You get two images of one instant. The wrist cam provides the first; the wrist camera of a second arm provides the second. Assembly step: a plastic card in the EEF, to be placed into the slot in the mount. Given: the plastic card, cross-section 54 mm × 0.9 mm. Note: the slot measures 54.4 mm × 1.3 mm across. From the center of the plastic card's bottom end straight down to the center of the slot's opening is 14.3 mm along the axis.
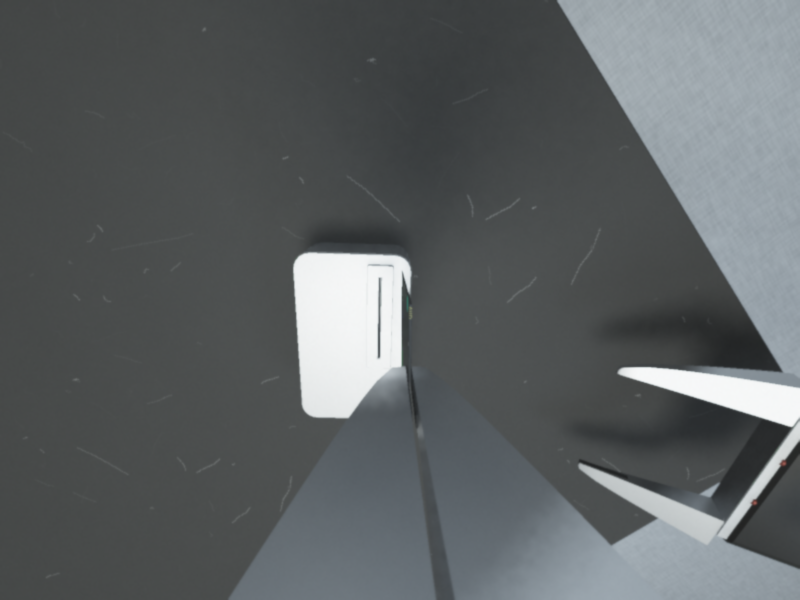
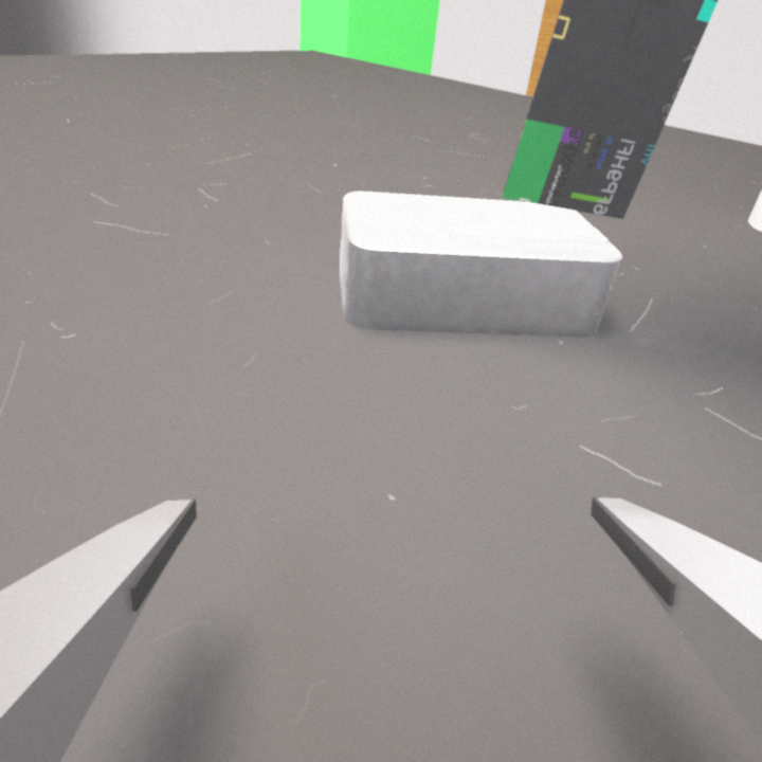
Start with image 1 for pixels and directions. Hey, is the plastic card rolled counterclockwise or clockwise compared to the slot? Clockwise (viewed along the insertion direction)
counterclockwise
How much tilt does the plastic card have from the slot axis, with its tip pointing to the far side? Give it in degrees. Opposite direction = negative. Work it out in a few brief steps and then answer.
Tip at (401, 316)
50 mm back along its center line: (405, 345)
If it were straight, that would be at (405, 357)
The difference has a component of 11.2 px to the near side
At about 2.04 px/mm, that's 11.2 / 2.04 = 5.5 mm
Its tail end leans asin(5.5 / 50) = 6° that way, so its tip points to the far side
Answer: 6
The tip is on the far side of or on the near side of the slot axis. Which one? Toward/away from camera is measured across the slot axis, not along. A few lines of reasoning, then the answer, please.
Image 1: tip at (401, 316), slot at (379, 319)
Image 2: tip at (563, 208), slot at (527, 229)
Let g be the gap along the axis, d the offset away from image 1's camera, and s the offset to the right in image 1
s ≈ 13.6 mm
In image 1 it looks -2.9 mm out along the axis: 0.37 g + 0.93 d - 0.08 s = -2.9
In image 2 it looks 10.5 mm out along the axis: 0.95 g - 0.12 d - 0.29 s = 10.5
Solving: g = 14.2 mm, d = -7.6 mm
Answer: near side
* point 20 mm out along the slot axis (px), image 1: (378, 332)
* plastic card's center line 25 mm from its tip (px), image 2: (587, 145)
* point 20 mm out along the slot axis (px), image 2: (538, 183)
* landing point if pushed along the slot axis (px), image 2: (554, 242)
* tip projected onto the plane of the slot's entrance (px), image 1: (401, 308)
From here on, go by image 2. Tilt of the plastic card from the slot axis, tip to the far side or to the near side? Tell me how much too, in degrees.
3 degrees to the near side
